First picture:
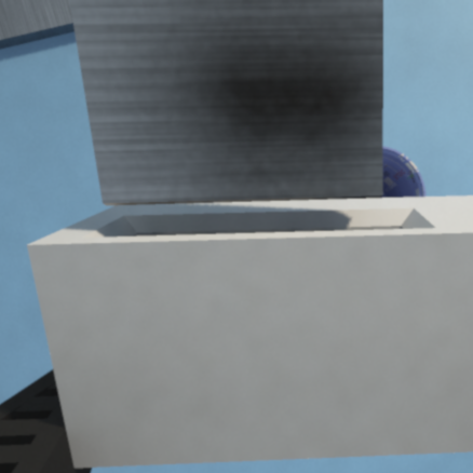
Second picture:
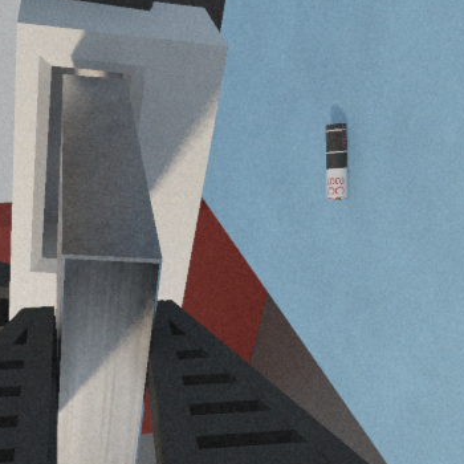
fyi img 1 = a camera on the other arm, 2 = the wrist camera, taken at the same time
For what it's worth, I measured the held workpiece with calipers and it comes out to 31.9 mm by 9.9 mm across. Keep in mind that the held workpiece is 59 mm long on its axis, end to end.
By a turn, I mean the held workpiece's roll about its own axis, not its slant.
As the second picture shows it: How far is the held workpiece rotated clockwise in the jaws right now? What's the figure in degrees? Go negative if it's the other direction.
6

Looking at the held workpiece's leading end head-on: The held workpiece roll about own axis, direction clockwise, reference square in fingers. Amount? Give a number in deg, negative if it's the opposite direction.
-6

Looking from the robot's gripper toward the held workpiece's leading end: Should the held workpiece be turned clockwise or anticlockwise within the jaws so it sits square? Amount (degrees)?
anticlockwise, 6°

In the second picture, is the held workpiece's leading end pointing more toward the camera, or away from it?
away

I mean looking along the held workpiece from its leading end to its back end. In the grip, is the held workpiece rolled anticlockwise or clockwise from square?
anticlockwise
